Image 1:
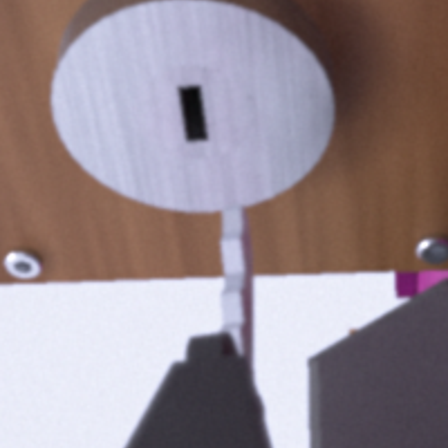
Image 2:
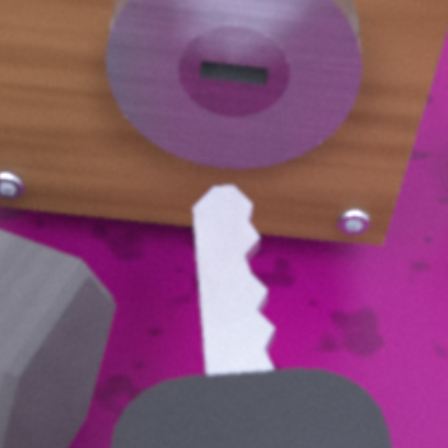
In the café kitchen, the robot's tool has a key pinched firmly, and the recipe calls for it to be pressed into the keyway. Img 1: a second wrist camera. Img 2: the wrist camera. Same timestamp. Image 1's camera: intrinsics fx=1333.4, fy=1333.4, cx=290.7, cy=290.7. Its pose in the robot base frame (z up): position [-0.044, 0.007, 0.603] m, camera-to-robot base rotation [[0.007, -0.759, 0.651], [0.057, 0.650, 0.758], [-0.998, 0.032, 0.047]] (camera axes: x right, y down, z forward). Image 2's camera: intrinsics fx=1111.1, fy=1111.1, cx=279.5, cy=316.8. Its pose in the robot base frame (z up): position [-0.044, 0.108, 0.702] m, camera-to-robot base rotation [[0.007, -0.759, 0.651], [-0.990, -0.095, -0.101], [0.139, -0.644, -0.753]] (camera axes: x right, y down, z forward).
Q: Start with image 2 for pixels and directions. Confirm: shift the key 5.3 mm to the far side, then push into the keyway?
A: No. That move goes the wrong way. Tilt the key's rear end 7 deg left and 3 deg to the near side, pivoting on its tip. Turn it 6 deg clockwise, as seen from its rear end. Shift the key 5.3 mm to the near side. Then slide it straight in.
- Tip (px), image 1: (237, 213)
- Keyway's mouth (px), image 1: (193, 113)
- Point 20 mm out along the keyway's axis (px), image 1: (182, 250)
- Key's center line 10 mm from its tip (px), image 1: (237, 279)
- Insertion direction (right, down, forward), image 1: [0.01, -0.76, 0.65]
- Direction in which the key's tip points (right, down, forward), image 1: [-0.03, -0.67, 0.74]
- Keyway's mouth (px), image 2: (234, 72)
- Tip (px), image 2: (224, 191)
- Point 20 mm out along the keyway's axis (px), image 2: (227, 186)
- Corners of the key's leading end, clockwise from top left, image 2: (214, 186), (233, 185), (233, 196), (214, 197)
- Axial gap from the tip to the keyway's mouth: 15.2 mm
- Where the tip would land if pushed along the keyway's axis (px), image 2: (229, 107)
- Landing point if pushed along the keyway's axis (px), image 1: (241, 112)
